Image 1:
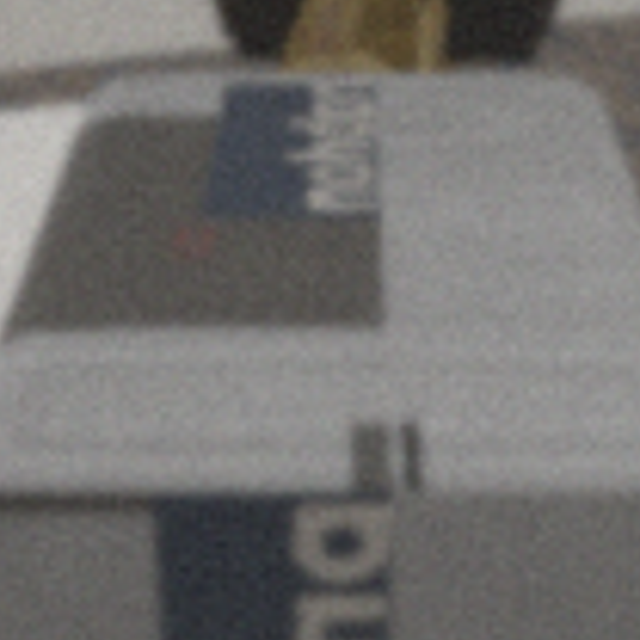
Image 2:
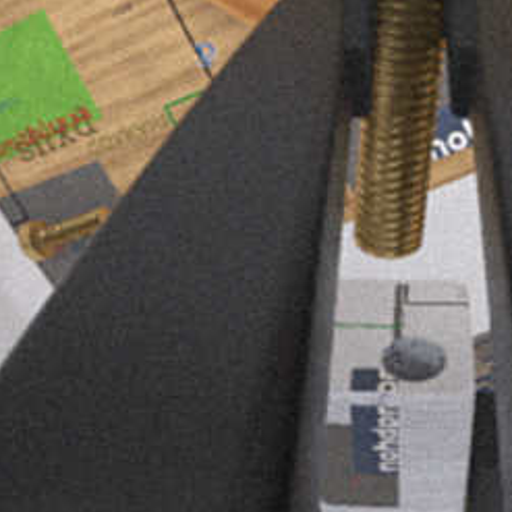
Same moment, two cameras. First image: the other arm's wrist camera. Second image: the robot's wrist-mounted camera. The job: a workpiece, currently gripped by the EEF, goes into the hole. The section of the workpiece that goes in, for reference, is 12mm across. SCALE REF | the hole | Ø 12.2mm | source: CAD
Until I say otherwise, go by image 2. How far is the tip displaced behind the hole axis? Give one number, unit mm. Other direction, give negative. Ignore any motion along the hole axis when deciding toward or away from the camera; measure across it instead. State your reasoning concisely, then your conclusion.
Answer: Image 2: tip at (387, 240), hole at (414, 358)
Image 1: tip at (342, 131), hole at (420, 226)
Let g be the gap along the axis, d the offset away from image 2's camera, and s the offset to the right in image 2
s ≈ -4.6 mm
In image 2 it looks 20.2 mm out along the axis: 0.69 g + 0.72 d + 0.02 s = 20.2
In image 1 it looks 7.3 mm out along the axis: 0.35 g - 0.93 d - 0.13 s = 7.3
Solving: g = 26.5 mm, d = 2.8 mm
Answer: +2.8
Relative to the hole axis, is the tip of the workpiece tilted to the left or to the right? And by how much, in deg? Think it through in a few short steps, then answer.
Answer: Tip at (387, 240)
30 mm back along its center line: (402, 79)
If it were straight, that would be at (384, 79)
The difference has a component of 17.3 px to the right
At about 6.68 px/mm, that's 17.3 / 6.68 = 2.6 mm
Its back end leans asin(2.6 / 30) = 5° that way, so its tip points to the left
Answer: 5° left
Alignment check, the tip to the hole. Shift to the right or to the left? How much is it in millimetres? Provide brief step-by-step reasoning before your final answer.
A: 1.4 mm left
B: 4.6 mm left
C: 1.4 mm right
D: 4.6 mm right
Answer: Tip at (387, 240), hole at (414, 358)
Gap along the axis ≈ 26.6 mm
Pushed straight in, it lands at (389, 349)
Its miss has a component of 24.7 px to the left
Scale that way ≈ 5.41 px/mm
Offset = 24.7 / 5.41 = 4.6 mm
Answer: D
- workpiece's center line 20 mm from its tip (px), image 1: (364, 56)
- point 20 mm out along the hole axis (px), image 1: (410, 125)
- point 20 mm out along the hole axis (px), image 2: (415, 279)
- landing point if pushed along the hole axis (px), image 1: (341, 265)
